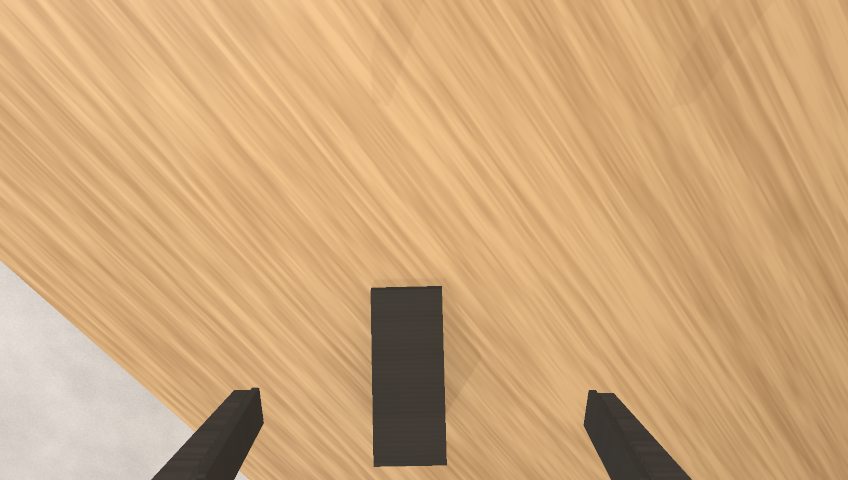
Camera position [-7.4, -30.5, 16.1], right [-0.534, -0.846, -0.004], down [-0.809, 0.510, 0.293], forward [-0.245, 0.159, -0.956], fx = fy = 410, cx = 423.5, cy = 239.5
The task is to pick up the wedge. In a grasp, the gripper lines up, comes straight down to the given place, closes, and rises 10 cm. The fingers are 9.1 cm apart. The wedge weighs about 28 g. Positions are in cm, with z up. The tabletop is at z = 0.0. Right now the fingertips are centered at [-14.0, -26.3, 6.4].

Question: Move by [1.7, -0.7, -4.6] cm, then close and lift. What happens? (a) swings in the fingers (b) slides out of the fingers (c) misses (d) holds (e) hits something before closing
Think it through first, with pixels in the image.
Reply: Open fingertips: [296, 281] and [538, 283]
Their height above the table: 1.7 cm
Way in: clear.
Between the pads: nothing. They close 4.1 cm to the side of it.
Answer: c
